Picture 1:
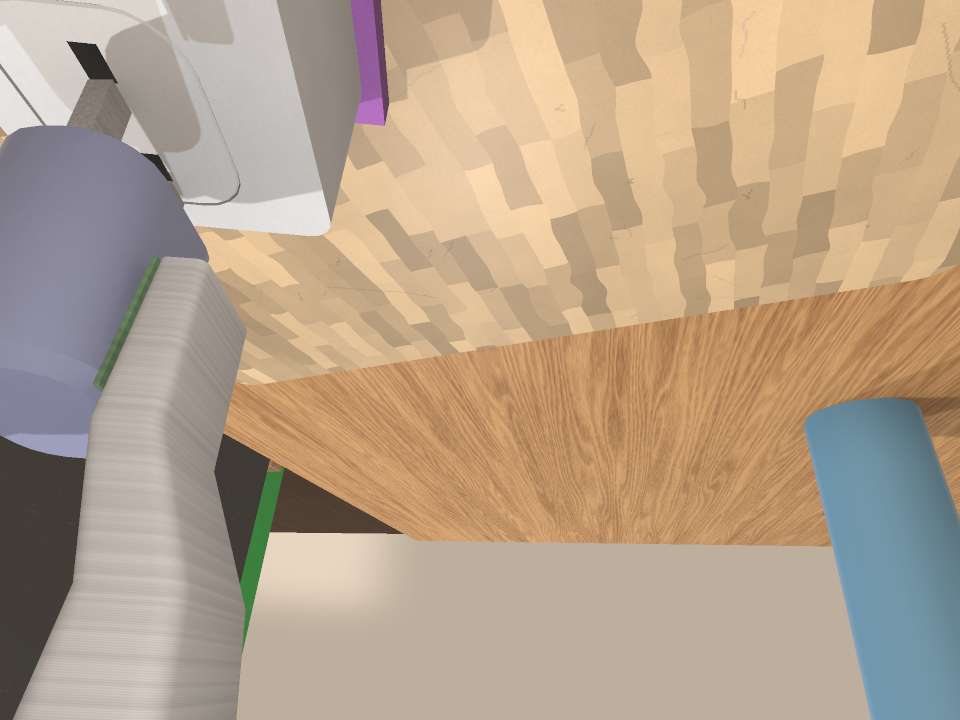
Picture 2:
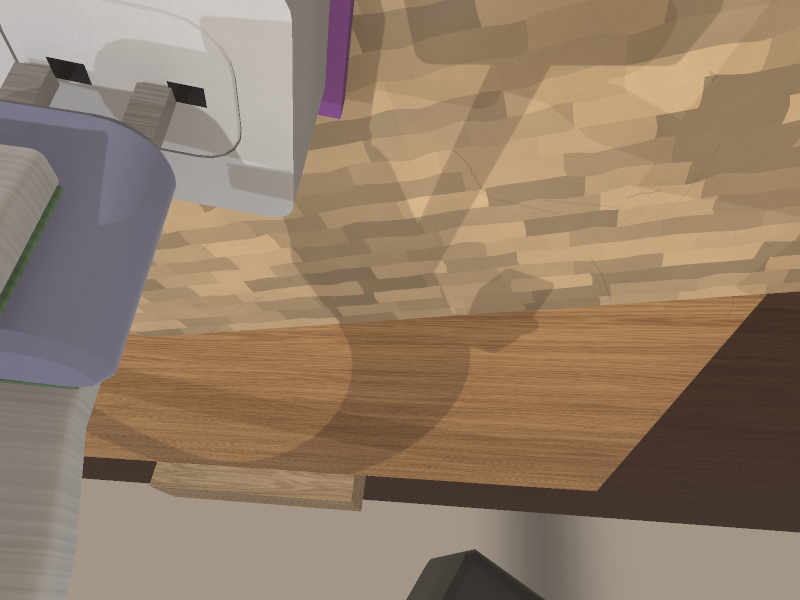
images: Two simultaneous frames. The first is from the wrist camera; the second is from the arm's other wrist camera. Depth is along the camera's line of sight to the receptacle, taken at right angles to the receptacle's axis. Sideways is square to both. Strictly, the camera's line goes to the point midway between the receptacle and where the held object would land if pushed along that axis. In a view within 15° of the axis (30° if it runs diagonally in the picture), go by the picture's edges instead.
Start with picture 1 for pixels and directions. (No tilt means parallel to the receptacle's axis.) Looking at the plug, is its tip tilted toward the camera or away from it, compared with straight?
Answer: away

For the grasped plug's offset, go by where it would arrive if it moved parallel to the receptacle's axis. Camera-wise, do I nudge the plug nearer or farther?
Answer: nearer

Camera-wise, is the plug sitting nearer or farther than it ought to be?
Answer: farther

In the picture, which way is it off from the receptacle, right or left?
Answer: right

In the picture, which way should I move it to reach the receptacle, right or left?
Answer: left

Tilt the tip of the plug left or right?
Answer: Right

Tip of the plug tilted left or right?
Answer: Left

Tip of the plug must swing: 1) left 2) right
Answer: 2
